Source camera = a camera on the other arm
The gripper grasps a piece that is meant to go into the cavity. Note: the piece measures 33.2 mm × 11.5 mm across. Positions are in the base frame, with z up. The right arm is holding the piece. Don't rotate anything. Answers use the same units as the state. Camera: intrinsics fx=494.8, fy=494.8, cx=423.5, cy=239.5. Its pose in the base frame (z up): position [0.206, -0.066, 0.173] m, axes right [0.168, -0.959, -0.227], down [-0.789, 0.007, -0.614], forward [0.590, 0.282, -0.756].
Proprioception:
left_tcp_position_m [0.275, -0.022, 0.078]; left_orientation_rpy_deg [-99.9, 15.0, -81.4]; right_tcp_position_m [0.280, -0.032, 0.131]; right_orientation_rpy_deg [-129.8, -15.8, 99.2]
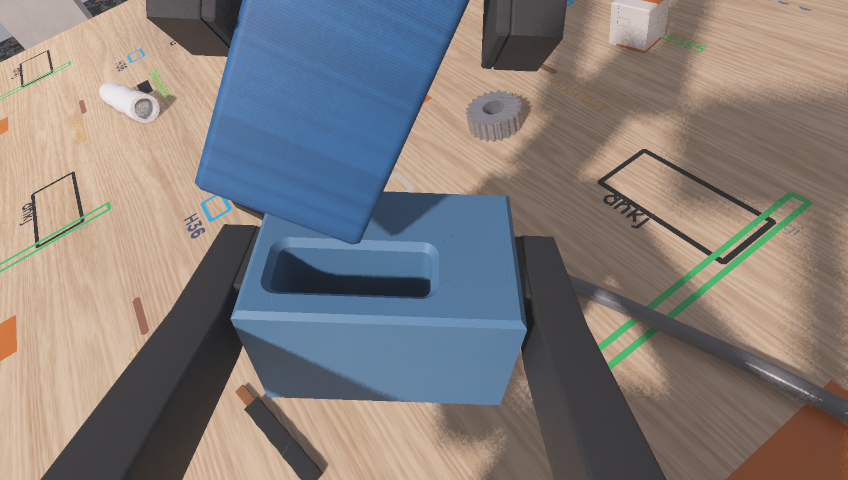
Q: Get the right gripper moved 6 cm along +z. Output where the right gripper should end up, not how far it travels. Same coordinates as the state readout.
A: [0.280, -0.032, 0.191]
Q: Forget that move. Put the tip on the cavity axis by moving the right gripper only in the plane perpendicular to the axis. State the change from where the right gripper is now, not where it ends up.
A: [-0.003, -0.014, -0.003]
